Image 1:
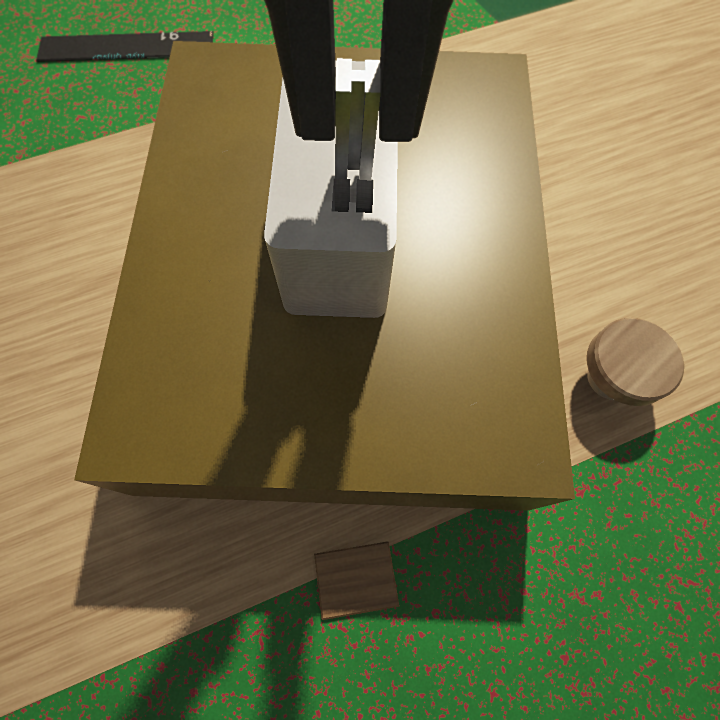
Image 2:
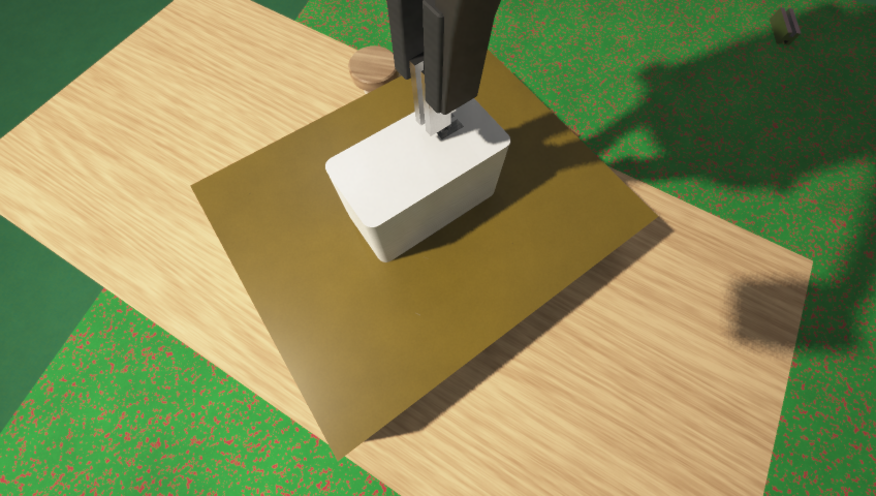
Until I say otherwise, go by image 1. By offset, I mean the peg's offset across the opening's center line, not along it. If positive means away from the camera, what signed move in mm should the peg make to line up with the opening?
-6.0 mm
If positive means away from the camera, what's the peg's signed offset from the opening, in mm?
+6.0 mm
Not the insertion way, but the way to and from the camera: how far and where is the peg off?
6.0 mm too far from the camera
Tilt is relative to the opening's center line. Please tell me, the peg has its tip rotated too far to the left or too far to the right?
Too far to the left.
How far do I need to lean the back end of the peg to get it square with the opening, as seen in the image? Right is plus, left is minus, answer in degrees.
-2°
